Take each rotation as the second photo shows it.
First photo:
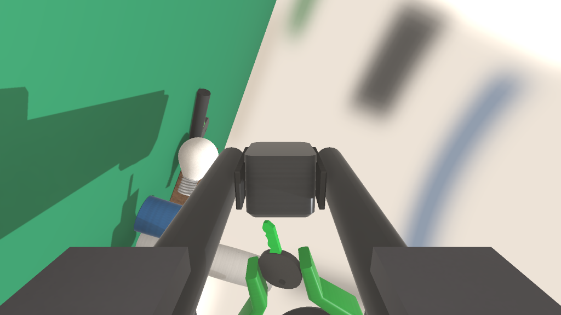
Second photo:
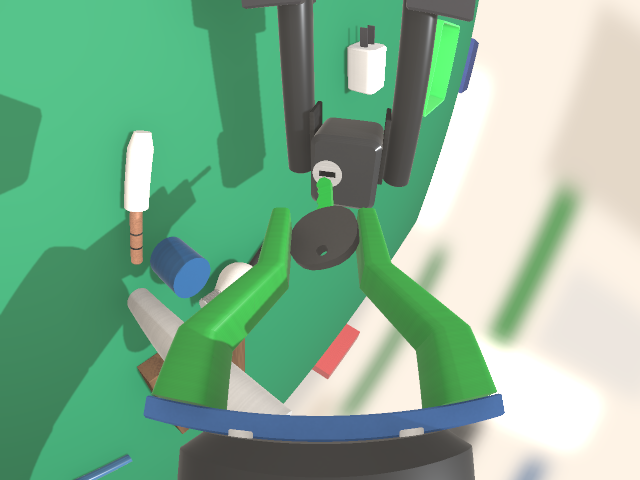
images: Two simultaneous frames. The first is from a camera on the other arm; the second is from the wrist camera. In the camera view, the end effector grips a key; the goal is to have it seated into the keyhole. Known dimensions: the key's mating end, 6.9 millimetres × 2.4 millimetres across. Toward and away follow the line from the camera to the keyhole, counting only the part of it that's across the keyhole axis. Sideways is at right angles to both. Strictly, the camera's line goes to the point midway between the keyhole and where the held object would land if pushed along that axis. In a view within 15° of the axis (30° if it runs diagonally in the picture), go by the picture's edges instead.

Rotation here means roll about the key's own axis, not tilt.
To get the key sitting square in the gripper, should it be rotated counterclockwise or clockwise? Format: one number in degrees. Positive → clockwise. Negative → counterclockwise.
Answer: 22
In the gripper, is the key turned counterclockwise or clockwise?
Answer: counterclockwise
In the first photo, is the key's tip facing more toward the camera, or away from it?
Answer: toward
